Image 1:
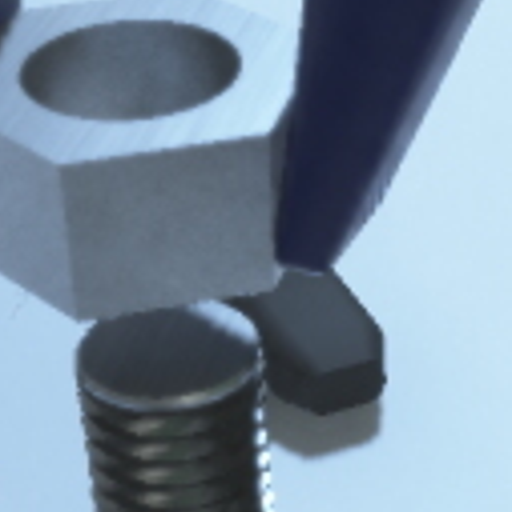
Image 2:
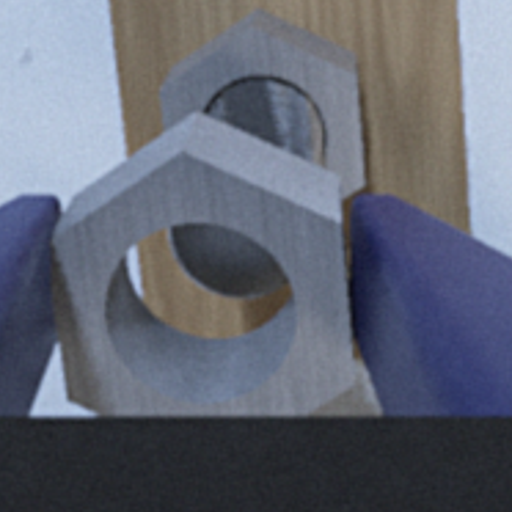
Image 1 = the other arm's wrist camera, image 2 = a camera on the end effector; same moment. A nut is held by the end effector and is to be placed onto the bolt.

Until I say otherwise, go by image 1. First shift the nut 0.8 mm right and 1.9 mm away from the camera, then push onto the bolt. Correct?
Not yet. That move goes the wrong way. Shift the nut 0.8 mm right and 1.9 mm toward the camera. Then guide it straight on.
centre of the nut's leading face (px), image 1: (144, 220)
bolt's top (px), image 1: (167, 345)
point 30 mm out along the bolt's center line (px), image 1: (133, 12)
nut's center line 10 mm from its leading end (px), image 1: (134, 109)
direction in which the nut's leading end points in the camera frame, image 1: [0.03, 0.82, 0.57]
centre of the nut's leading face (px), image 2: (213, 257)
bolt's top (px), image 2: (239, 231)
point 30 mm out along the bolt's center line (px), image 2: (209, 354)
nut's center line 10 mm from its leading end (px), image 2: (204, 298)
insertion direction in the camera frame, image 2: [0.11, -0.22, 0.97]
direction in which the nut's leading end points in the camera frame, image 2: [0.09, -0.22, 0.97]
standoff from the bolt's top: 11.1 mm
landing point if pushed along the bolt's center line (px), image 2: (224, 219)
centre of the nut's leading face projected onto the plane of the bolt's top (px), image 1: (155, 333)
